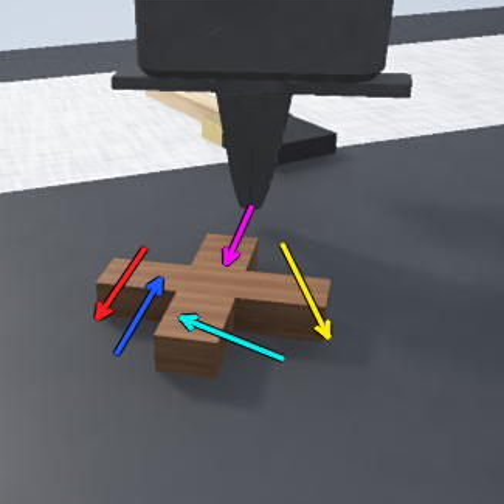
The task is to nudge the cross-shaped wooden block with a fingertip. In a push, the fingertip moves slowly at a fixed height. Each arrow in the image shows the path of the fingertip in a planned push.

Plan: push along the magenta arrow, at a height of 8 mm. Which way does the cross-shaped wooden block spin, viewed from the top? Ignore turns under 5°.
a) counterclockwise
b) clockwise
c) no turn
c
